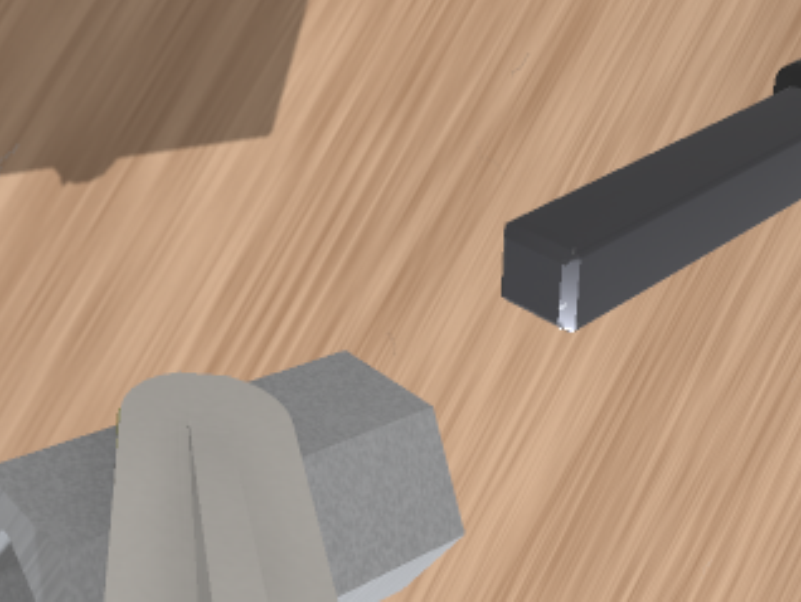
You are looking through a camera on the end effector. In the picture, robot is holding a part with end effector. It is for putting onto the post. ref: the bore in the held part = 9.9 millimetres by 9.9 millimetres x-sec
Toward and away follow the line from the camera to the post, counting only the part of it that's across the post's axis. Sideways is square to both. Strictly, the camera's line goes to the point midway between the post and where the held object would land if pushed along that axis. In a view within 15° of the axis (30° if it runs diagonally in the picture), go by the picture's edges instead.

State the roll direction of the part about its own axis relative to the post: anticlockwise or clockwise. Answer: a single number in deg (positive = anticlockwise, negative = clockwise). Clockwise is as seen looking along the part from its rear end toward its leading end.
-31
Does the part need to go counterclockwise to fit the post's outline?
Yes
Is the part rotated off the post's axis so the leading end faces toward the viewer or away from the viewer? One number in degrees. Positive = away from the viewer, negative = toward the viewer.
7
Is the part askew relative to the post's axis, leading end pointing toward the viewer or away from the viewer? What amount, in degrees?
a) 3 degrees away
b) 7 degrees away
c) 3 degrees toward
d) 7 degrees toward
b
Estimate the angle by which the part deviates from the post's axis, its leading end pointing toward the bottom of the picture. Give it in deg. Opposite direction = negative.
6
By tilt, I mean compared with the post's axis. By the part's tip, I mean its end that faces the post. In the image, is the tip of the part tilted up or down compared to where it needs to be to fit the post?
down
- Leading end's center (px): (375, 466)
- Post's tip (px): (531, 280)
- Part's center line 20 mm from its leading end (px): (211, 534)
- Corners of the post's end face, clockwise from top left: (503, 233), (566, 262), (561, 329), (499, 297)
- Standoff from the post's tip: 26.1 mm
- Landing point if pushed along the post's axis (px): (550, 362)
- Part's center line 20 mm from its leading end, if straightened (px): (209, 565)
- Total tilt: 9 degrees
